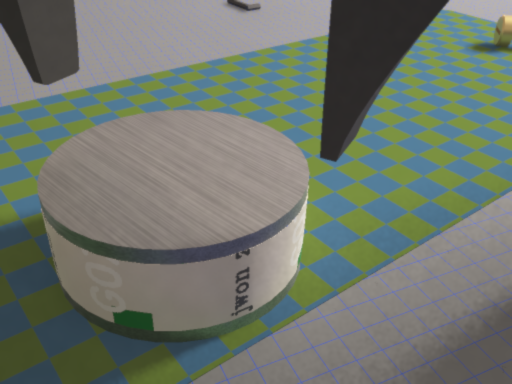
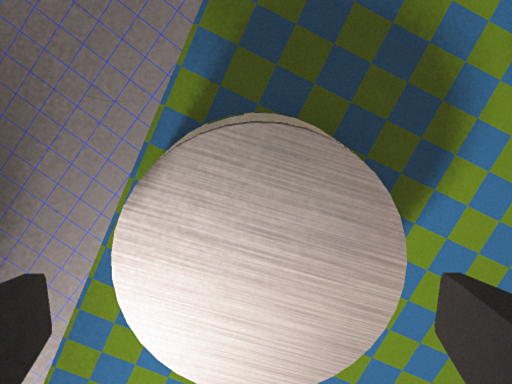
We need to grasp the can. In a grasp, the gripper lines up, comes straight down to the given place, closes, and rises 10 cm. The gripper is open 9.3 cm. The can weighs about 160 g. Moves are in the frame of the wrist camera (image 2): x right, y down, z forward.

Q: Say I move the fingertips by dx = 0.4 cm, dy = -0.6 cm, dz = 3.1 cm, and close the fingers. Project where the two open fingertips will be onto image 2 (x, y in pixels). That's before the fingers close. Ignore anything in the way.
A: [109, 257] and [407, 256]

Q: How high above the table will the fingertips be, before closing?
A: 2.4 cm

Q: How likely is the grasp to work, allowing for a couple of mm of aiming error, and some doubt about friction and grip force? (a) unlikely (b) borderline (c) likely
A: c

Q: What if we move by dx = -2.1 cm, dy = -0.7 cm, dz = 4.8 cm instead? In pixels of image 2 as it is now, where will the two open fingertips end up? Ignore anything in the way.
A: [53, 248] and [320, 248]
